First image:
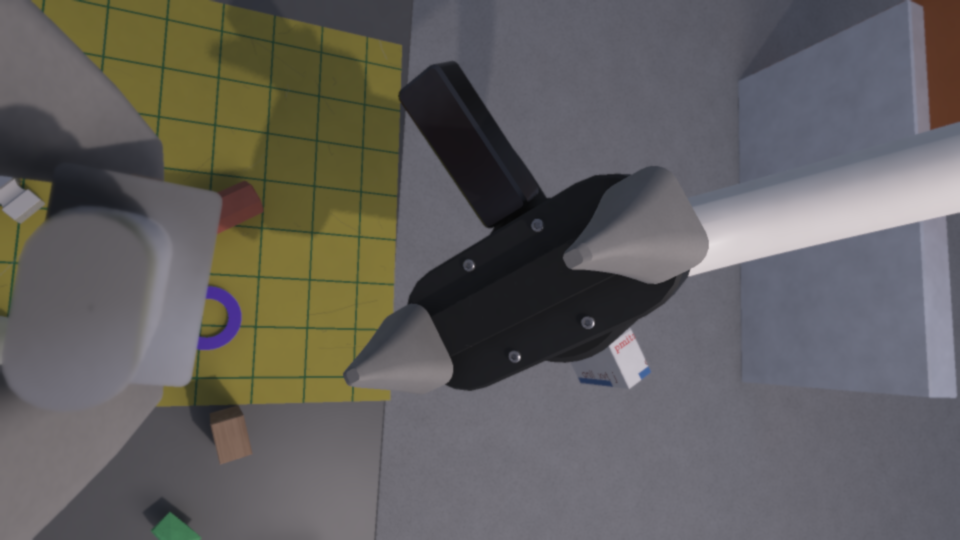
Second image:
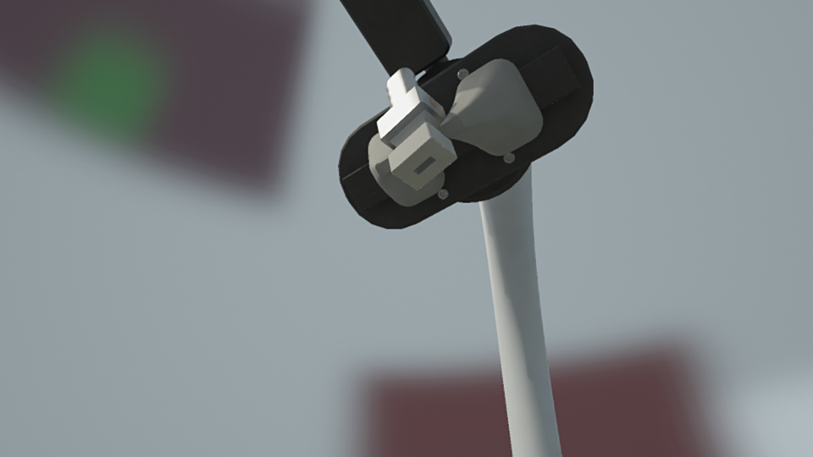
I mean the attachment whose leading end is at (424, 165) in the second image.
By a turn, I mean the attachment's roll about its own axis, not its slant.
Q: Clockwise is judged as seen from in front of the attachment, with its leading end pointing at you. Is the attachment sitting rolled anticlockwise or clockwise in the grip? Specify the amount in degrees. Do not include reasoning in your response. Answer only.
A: 9 degrees anticlockwise

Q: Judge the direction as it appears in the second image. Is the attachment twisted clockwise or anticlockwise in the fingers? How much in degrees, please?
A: 9 degrees anticlockwise

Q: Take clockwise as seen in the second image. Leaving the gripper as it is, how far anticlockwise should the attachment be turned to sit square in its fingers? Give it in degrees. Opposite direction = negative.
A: -9

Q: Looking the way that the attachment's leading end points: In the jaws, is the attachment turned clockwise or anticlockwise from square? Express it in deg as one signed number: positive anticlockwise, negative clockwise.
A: -9
